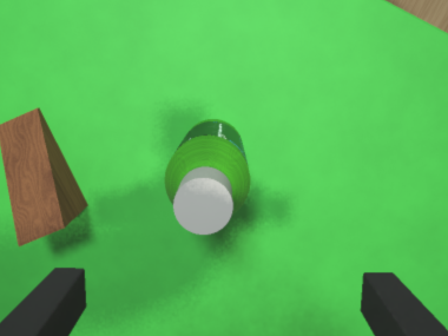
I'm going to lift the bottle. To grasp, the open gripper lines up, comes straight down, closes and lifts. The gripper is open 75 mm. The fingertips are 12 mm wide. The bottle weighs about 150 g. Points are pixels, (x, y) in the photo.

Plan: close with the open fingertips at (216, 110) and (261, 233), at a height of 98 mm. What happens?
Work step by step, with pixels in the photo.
Way in: clear.
The fingers overlap it by 31 mm from their tips.
They meet a corner or a slope.
That's too steep for friction to hold.
Answer: It slips out of the fingers as they lift.
